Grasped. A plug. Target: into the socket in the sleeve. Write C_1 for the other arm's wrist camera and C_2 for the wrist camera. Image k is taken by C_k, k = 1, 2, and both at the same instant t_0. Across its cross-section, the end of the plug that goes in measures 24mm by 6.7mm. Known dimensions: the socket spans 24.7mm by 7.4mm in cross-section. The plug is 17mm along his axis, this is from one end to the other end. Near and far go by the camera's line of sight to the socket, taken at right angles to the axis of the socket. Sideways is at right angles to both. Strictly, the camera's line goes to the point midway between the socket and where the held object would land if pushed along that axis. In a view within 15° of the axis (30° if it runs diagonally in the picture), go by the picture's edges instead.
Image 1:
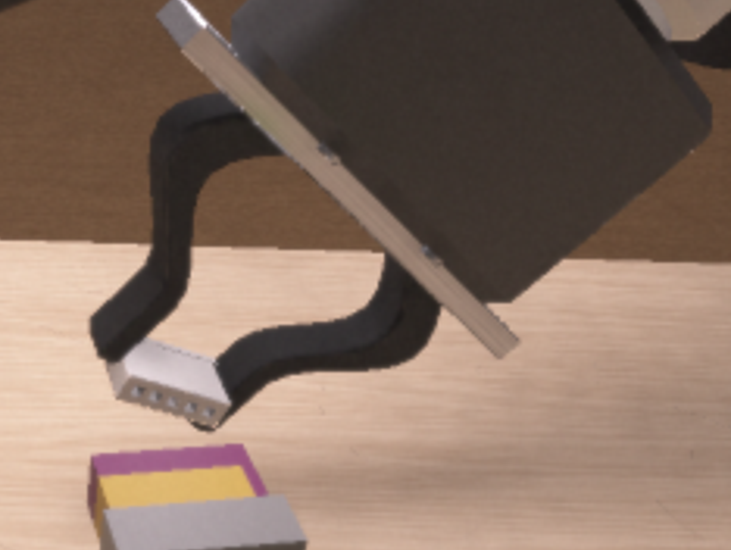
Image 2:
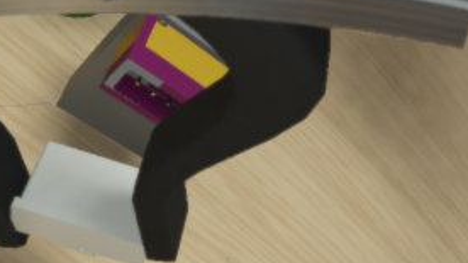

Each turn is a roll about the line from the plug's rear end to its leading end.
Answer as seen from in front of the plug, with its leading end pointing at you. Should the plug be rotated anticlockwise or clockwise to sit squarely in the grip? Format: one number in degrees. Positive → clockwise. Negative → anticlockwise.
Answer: +20
